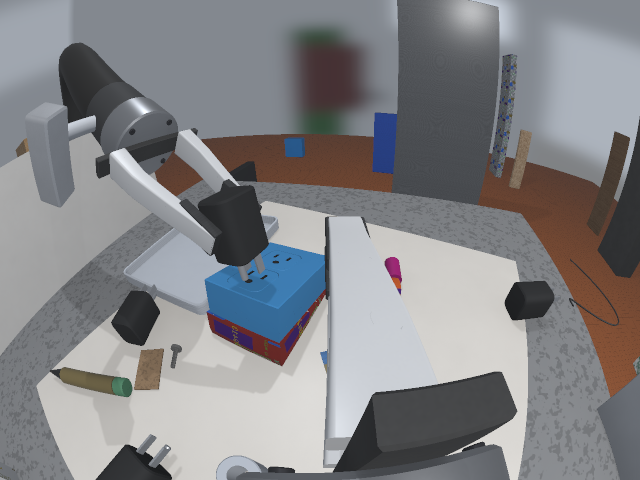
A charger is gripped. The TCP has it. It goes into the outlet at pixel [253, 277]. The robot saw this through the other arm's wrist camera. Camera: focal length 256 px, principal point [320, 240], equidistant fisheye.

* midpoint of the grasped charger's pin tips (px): [250, 274]
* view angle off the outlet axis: 61 degrees
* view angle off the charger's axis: 60 degrees
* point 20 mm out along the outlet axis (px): [252, 253]
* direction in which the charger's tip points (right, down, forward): [0.16, 0.88, 0.44]
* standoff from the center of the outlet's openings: 10.1 mm
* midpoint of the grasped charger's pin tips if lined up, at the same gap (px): [252, 265]
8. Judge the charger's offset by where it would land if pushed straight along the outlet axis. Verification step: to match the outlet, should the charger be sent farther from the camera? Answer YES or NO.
YES
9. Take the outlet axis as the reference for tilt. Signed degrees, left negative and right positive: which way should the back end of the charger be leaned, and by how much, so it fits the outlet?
+14°
